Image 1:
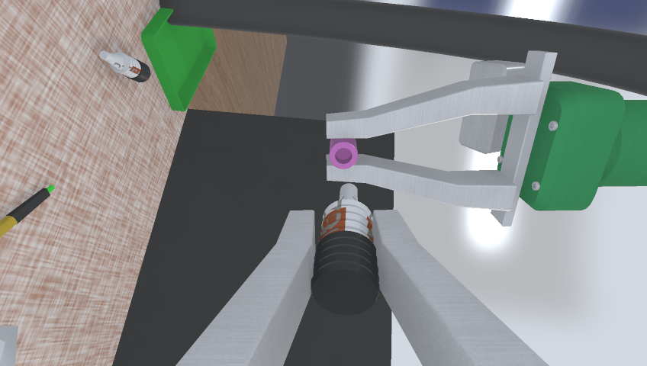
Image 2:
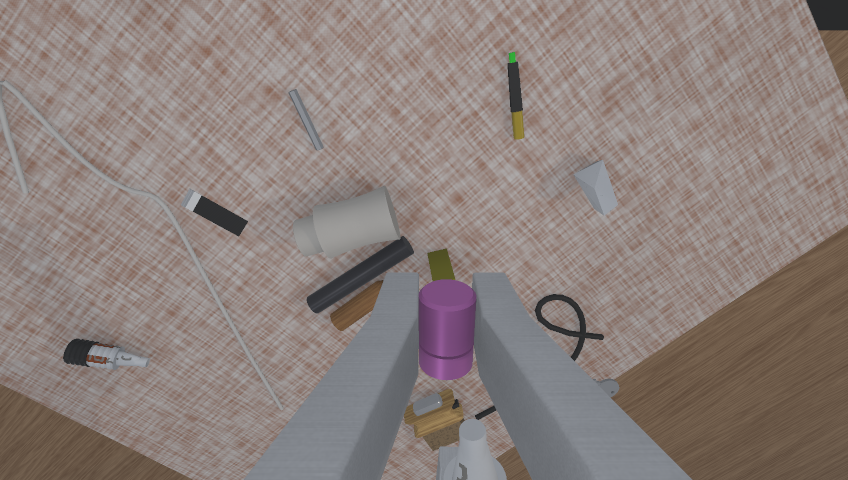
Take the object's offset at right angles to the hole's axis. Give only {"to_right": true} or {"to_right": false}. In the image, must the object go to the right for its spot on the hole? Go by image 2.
{"to_right": false}
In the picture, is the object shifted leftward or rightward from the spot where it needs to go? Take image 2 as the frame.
It's shifted rightward.
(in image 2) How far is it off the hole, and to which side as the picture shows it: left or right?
9.0 mm to the right
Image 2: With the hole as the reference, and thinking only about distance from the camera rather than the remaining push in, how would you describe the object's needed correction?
Further from the camera
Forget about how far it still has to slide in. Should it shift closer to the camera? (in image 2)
No
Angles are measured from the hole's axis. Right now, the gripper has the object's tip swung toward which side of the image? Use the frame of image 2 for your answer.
Left
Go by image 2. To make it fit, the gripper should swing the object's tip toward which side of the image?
Right
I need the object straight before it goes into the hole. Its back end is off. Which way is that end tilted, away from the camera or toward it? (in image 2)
Away from the camera.
